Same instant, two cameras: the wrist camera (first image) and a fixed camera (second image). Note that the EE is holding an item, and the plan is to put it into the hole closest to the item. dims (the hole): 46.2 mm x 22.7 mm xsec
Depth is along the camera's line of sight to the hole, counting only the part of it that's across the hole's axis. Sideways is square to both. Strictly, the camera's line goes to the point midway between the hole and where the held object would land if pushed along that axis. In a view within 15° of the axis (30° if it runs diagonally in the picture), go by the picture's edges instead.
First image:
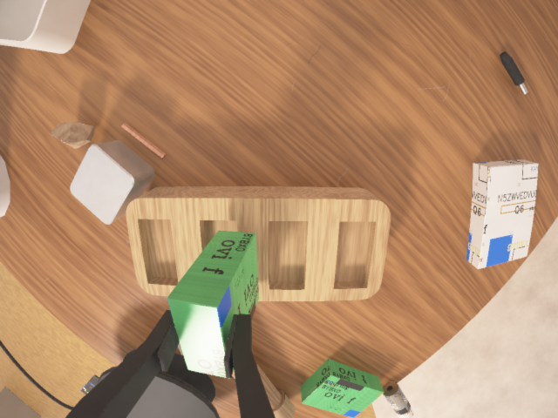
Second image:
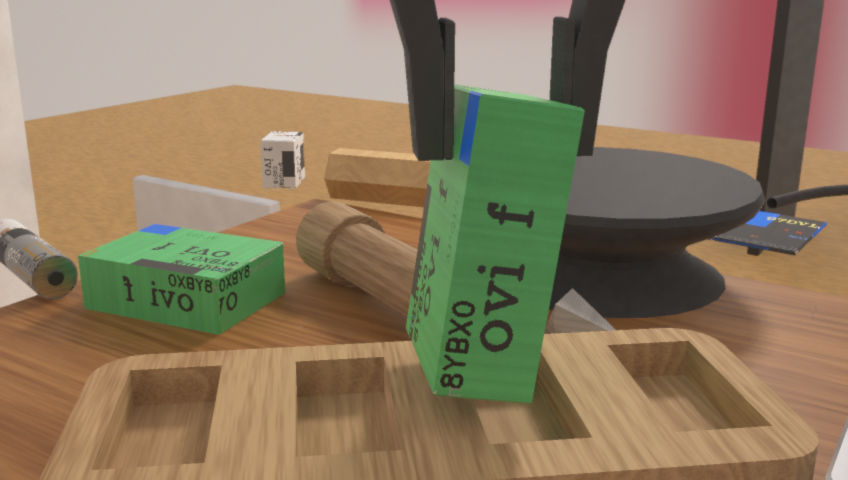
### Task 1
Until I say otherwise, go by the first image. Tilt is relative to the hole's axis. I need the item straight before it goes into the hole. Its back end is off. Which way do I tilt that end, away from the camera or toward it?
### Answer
Toward the camera.
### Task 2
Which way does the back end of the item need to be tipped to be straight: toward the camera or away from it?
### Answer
The back end needs to be tipped toward the camera.
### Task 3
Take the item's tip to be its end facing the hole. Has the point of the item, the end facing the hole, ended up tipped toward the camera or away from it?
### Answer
Toward the camera
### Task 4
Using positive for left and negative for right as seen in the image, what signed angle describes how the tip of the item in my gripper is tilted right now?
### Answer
-7°
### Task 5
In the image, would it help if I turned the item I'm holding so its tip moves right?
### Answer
No
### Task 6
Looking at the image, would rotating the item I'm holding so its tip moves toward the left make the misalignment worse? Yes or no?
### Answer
No
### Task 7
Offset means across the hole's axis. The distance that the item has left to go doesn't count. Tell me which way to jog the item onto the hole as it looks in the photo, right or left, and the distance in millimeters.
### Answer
Left, 13 millimeters
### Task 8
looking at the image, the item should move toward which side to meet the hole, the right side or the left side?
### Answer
the left side
